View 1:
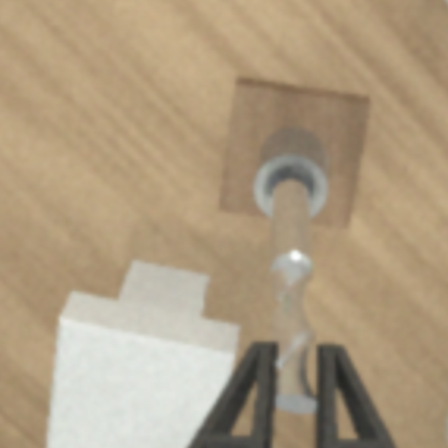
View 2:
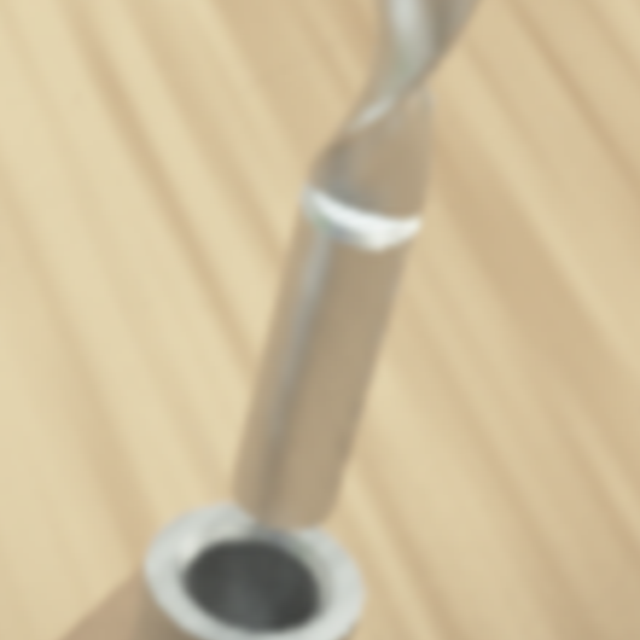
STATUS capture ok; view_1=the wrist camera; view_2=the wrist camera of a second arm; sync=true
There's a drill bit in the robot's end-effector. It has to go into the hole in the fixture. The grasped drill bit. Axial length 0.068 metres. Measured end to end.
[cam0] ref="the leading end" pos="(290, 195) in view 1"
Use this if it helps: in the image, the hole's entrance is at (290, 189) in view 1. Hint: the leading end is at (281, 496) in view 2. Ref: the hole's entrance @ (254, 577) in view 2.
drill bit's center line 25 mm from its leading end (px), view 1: (292, 257)
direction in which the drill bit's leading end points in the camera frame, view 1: [-0.06, -0.50, 0.86]
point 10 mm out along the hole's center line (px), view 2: (278, 479)
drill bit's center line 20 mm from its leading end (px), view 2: (333, 307)
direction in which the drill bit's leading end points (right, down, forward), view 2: [0.01, 0.66, 0.75]
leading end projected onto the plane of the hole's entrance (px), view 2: (264, 566)
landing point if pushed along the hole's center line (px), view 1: (291, 182)

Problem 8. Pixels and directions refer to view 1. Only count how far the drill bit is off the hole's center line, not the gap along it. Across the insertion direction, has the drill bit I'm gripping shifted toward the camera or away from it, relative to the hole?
It has shifted toward the camera.

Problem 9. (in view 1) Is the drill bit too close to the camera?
Yes.

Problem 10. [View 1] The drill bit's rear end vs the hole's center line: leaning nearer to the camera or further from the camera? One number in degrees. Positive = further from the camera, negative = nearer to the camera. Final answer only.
5.8

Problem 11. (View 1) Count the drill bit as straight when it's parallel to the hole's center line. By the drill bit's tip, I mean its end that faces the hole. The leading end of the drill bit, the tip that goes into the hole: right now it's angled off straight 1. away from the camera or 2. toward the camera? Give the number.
2
